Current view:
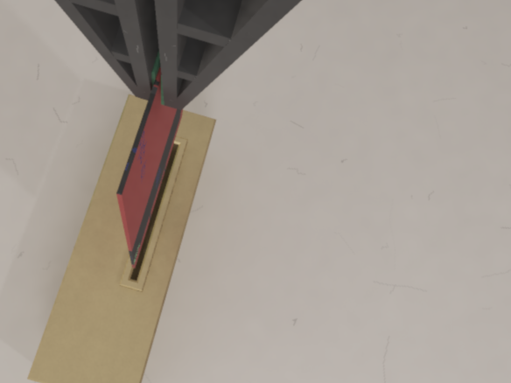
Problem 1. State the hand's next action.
It's lined up and straight, so slide it straight in.
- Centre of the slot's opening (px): [155, 208]
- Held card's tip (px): [158, 188]
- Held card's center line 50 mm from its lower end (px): [162, 130]
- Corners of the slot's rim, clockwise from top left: [172, 142], [178, 143], [136, 280], [130, 278]
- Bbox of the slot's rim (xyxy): [130, 142, 178, 280]
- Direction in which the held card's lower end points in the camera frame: [-0.09, 0.32, 0.94]
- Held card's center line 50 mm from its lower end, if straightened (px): [163, 131]
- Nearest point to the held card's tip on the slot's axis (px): [157, 187]
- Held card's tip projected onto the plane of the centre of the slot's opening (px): [156, 208]
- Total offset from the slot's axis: 0 mm
